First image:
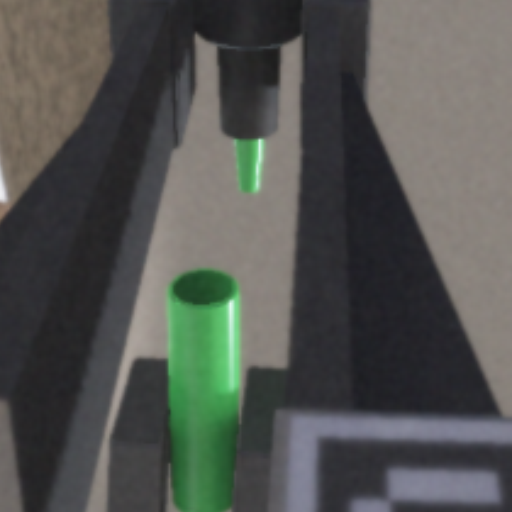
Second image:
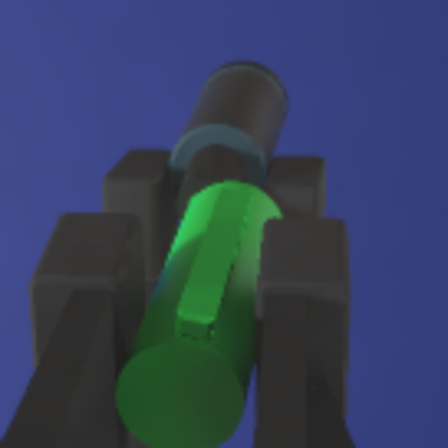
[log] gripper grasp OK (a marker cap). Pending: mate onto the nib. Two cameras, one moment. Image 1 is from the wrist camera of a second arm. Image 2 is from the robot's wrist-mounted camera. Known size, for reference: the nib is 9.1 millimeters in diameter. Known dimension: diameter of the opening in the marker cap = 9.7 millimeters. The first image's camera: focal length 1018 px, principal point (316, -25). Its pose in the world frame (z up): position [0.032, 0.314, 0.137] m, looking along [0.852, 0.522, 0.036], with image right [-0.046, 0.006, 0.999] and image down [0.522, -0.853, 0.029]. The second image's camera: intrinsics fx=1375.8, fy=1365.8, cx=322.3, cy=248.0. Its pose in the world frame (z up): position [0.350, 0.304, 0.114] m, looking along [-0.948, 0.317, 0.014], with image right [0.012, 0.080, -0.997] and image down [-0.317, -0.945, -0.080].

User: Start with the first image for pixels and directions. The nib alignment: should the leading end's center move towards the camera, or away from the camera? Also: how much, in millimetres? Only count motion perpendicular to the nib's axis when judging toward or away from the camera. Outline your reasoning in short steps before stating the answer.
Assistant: The first image: leading end at (203, 287), nib at (248, 188)
The second image: leading end at (234, 227), nib at (195, 232)
Let g be the gap along the axis, d the offset away from the first image's camera, and s the offset to the right in the first image
s ≈ -7.0 mm
In the first image it looks 15.5 mm out along the axis: 0.88 g - 0.48 d - 0.01 s = 15.5
In the second image it looks -2.2 mm out along the axis: 0.41 g - 0.89 d + 0.21 s = -2.2
Solving: g = 24.0 mm, d = 11.9 mm
Answer: Towards, 11.9 mm
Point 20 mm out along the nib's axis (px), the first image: (248, 308)
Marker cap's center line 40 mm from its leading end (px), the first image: (205, 488)
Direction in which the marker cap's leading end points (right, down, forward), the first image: [0.02, -0.96, -0.28]
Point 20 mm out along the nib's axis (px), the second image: (171, 294)
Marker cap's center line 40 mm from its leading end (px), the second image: (181, 395)
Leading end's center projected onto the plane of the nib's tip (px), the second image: (255, 158)
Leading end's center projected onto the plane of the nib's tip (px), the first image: (201, 152)
